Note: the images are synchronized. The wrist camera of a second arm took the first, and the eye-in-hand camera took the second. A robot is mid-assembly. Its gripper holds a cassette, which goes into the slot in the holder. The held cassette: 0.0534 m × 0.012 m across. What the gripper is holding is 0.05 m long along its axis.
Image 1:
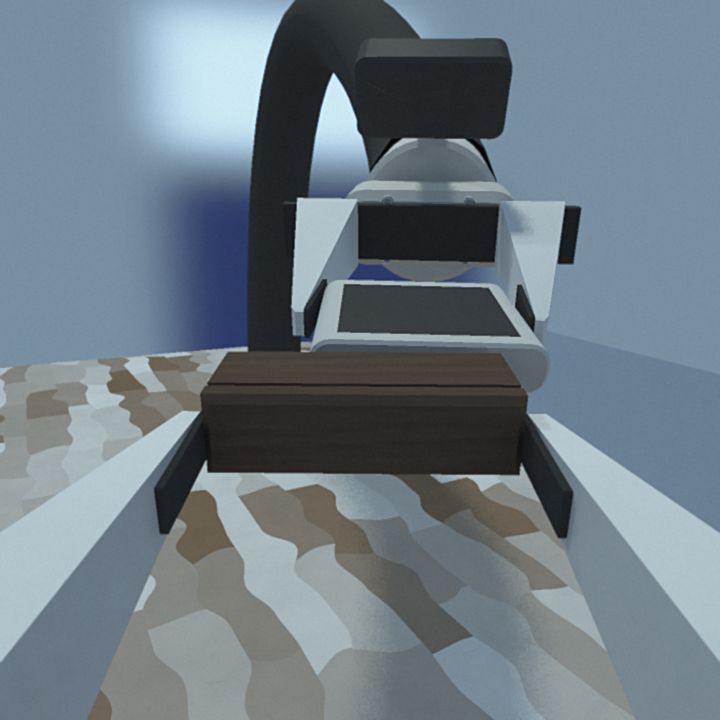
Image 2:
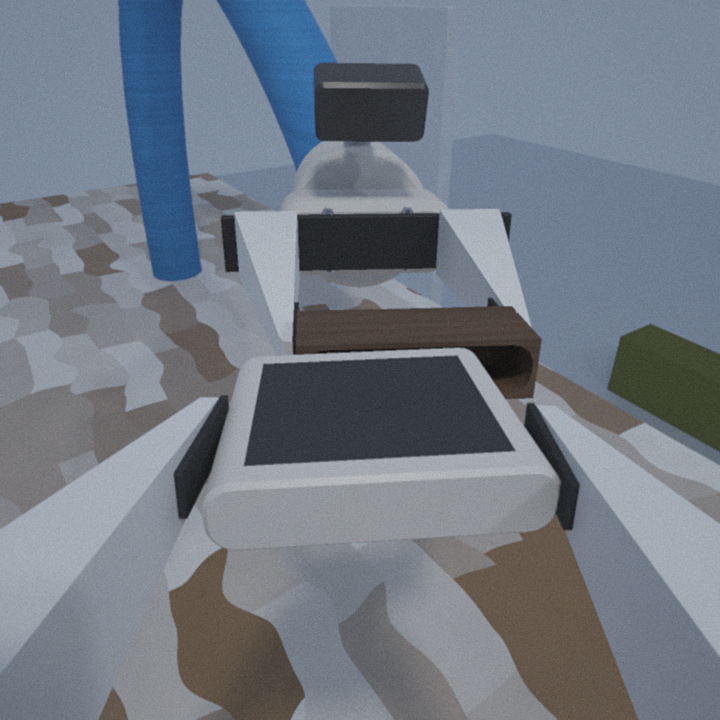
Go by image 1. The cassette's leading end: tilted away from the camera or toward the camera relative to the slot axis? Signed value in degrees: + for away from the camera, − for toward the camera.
3

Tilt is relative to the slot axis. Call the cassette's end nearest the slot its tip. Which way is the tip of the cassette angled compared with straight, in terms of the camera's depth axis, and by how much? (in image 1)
Away from the camera, 3°

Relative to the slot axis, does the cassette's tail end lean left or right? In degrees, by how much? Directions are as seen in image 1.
1 degree right

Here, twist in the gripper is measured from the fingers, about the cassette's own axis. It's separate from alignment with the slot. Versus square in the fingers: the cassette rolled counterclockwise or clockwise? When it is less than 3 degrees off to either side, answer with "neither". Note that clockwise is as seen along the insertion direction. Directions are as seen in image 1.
neither

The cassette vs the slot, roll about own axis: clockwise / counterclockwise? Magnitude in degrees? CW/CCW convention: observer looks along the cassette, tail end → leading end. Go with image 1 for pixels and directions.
1 degree counterclockwise
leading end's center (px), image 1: [429, 368]
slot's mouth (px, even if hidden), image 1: [363, 387]
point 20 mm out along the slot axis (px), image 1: [364, 355]
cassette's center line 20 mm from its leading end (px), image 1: [422, 336]
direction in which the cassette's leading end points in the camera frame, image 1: [-0.01, 0.39, -0.92]
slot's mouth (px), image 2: [419, 373]
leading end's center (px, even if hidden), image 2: [360, 375]
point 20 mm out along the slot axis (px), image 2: [435, 416]
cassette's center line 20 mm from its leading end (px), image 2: [367, 417]
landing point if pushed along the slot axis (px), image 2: [358, 365]
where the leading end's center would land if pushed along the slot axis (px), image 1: [431, 376]

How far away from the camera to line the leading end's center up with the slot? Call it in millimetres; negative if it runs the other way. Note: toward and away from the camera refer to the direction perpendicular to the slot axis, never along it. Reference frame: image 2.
6
